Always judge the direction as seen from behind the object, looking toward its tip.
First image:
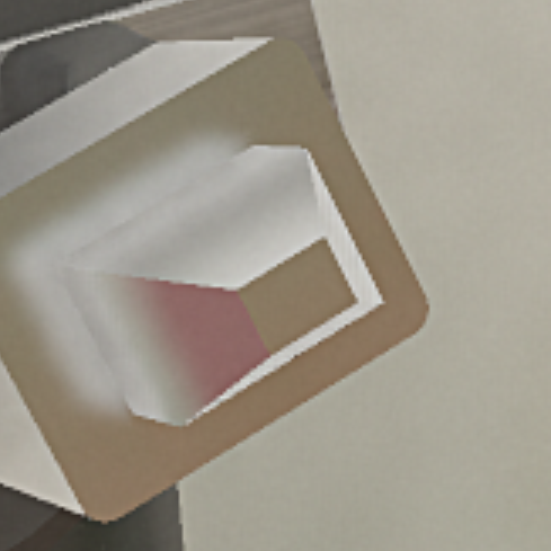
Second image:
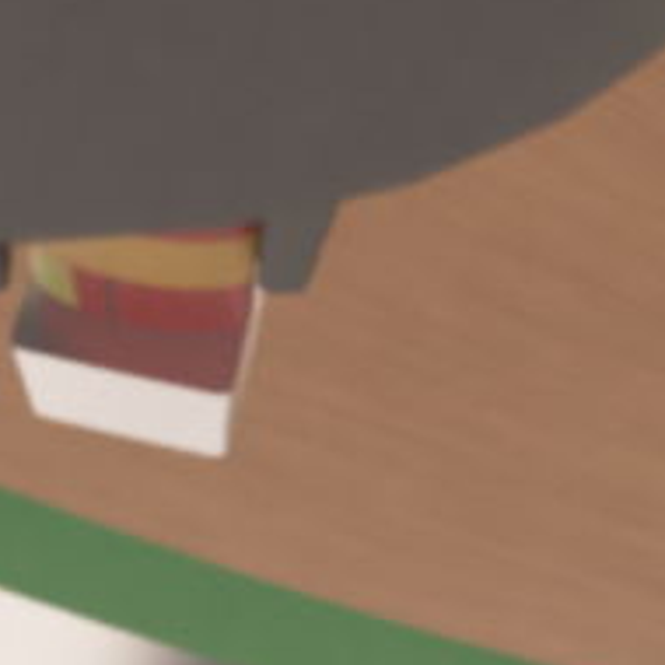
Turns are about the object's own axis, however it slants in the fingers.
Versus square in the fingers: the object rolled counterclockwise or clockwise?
clockwise

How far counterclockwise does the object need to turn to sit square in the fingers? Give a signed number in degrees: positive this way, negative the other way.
+14
